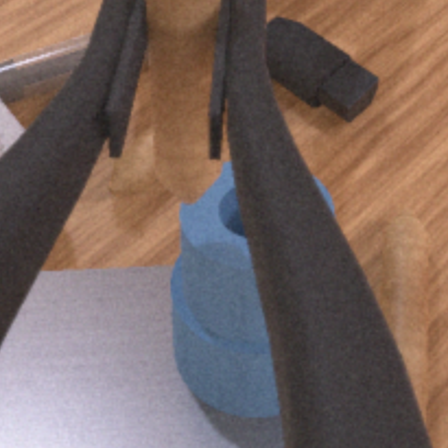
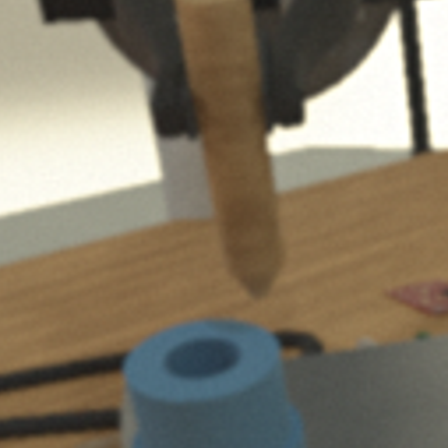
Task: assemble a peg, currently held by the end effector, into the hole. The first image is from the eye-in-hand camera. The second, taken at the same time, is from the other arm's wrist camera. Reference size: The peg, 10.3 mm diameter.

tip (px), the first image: x=189, y=198
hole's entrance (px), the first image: x=257, y=209
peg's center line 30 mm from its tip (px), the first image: x=184, y=35
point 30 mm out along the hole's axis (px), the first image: x=259, y=58
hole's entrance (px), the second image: x=202, y=357
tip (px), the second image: x=259, y=294
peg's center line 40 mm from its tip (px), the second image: x=221, y=57
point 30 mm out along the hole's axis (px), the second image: x=169, y=191
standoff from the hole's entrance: 0.8 cm
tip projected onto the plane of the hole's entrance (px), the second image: x=266, y=333
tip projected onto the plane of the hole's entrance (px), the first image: x=190, y=235
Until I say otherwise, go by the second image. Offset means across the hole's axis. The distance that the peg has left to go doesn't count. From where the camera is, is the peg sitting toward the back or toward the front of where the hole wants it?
back
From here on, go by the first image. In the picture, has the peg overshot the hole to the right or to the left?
It has overshot to the left.
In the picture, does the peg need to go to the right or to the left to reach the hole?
It needs to go to the right.
